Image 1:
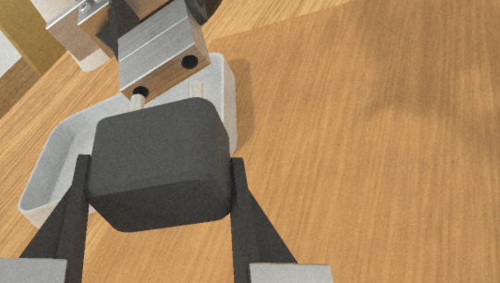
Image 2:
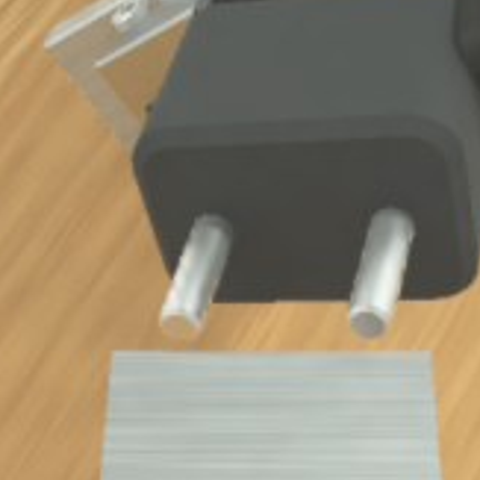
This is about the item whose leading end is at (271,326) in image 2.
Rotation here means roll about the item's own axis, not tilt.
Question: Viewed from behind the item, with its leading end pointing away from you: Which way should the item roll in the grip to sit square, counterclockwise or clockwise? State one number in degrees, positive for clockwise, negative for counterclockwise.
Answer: +23
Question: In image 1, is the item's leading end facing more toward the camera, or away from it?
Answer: away
